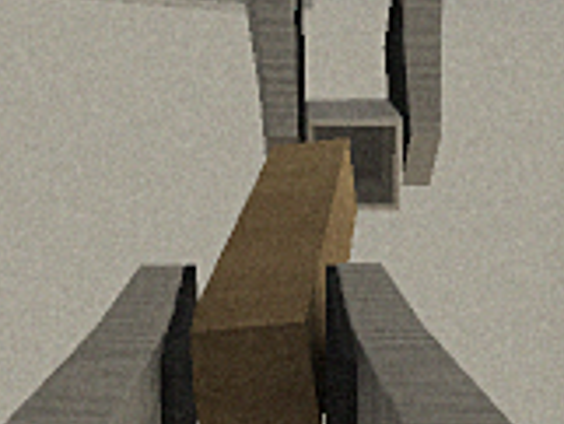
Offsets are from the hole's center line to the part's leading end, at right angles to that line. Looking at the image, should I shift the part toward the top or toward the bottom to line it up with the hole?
Shift it toward the top of the image.
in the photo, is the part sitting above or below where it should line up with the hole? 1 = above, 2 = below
2
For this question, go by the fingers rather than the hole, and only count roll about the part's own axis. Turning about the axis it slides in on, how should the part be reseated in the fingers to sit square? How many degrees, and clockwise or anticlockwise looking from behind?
8 degrees clockwise
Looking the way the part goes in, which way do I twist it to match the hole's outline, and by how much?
Clockwise, 7°
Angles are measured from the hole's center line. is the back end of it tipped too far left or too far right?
left
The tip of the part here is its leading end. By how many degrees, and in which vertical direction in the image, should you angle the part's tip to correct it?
5° down
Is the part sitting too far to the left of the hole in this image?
Yes
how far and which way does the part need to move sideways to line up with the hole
7.6 mm right
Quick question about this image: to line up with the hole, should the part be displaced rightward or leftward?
It should be displaced rightward.
